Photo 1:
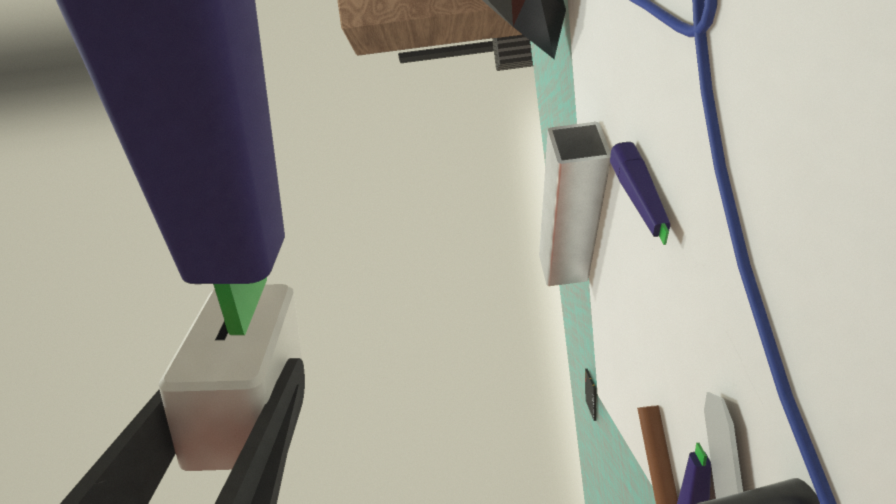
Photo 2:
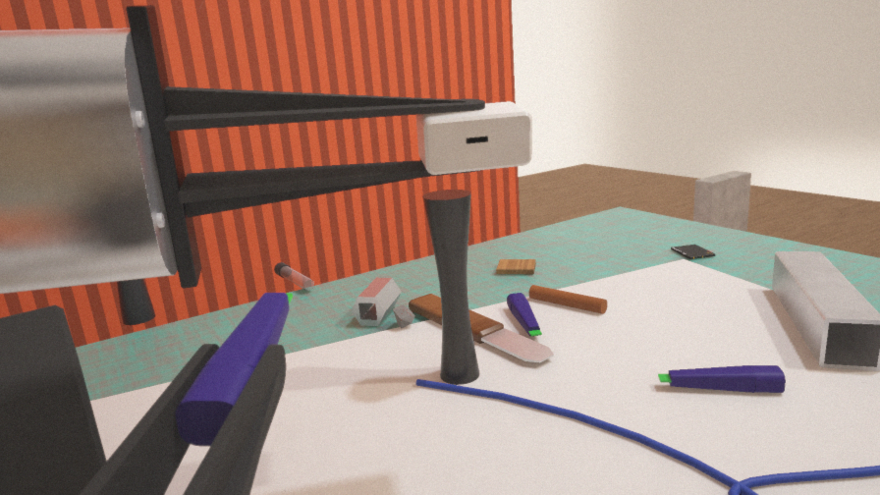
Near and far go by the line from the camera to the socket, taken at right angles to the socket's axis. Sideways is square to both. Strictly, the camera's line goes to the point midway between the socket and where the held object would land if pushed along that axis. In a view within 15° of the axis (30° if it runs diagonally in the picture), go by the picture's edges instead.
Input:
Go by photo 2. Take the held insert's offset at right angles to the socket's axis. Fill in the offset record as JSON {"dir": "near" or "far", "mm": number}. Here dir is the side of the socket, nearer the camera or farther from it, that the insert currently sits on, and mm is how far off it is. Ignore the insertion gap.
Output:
{"dir": "far", "mm": 16.9}

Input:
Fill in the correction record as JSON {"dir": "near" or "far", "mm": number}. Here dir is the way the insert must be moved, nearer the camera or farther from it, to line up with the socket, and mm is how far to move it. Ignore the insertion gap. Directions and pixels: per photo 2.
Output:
{"dir": "near", "mm": 16.9}

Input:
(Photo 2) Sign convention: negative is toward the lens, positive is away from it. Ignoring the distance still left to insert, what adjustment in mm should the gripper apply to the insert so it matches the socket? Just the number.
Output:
-16.9

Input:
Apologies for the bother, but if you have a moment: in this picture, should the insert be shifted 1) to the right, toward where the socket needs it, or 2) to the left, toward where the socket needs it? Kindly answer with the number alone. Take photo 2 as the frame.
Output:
1

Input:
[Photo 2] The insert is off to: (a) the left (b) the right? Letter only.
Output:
a

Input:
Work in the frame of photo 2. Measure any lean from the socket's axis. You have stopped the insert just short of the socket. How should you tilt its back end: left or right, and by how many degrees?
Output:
Right, 9.0°

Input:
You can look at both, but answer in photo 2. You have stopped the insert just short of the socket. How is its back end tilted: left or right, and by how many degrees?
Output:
Left, 9.0°

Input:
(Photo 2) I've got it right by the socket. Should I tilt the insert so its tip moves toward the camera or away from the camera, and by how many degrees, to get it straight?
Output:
Tip toward the camera, 3.5°

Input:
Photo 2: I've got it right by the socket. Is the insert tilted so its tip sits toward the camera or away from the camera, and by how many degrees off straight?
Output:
Tip away from the camera, 3.5°
